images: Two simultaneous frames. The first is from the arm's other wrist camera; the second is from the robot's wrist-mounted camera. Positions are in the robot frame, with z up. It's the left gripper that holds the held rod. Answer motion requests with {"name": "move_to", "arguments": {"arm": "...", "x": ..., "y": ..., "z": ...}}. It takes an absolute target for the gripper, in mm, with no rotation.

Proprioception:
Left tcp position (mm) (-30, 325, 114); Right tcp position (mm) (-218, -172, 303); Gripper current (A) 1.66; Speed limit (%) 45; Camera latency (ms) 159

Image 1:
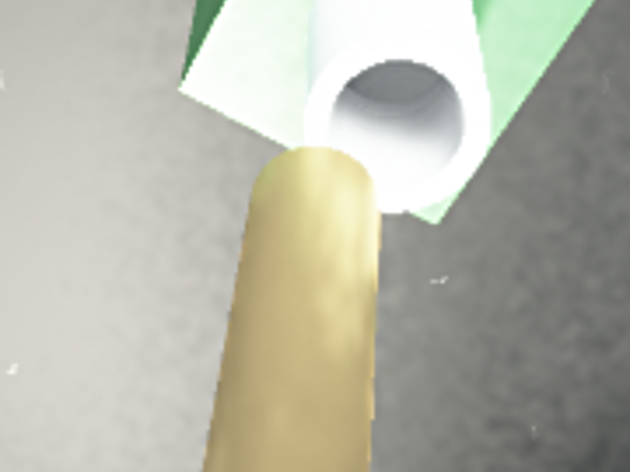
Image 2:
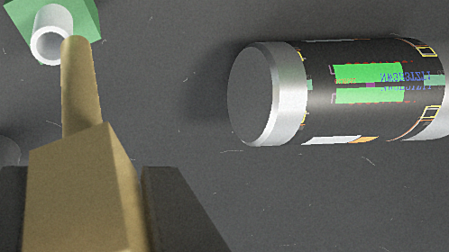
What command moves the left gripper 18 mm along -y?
{"name": "move_to", "arguments": {"arm": "left", "x": -30, "y": 307, "z": 114}}
